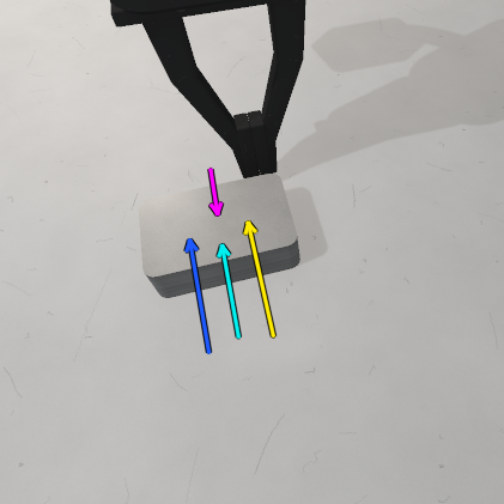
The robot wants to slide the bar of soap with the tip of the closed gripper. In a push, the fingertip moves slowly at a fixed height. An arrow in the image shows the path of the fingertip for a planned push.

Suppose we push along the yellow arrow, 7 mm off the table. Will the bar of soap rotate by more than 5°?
Yes.
